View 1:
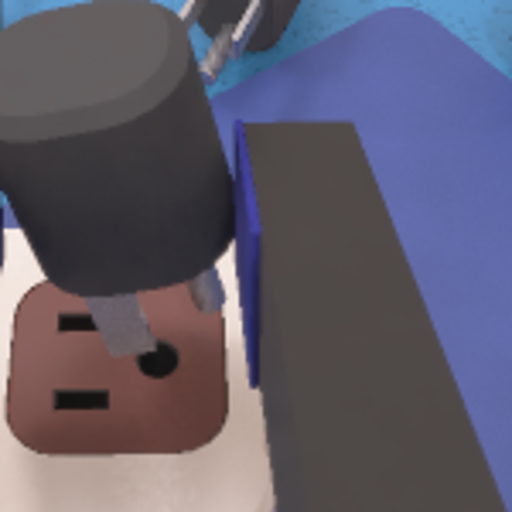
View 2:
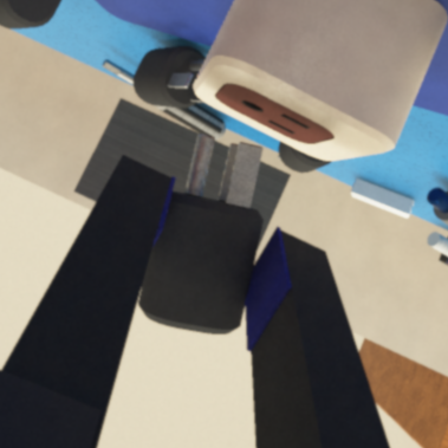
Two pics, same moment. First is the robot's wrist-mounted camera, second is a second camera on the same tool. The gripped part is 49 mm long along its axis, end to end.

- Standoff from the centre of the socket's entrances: 11.1 mm
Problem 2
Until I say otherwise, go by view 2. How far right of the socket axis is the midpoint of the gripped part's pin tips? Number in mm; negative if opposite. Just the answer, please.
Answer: -7.9
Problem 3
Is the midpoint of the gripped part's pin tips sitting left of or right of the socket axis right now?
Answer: Left
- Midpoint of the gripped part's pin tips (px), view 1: (170, 307)
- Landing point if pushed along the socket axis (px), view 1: (170, 349)
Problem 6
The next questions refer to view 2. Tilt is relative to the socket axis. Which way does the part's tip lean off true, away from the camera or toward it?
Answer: Toward
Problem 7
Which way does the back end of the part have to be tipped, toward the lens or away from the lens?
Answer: Toward the lens
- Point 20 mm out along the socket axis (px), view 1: (112, 280)
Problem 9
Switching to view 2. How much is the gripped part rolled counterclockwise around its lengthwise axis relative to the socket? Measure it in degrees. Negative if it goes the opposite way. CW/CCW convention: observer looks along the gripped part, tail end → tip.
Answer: 0
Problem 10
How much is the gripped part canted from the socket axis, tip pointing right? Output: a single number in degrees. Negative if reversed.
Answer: -12
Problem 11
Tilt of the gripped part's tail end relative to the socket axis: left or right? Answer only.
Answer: Right
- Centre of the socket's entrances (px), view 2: (271, 116)
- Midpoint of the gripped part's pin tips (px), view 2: (228, 140)
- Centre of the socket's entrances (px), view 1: (117, 359)
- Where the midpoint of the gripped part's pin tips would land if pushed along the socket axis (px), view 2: (245, 103)
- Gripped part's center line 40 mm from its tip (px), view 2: (195, 287)
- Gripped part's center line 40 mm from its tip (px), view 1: (91, 107)
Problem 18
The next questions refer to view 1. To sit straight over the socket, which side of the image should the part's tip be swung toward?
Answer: Left
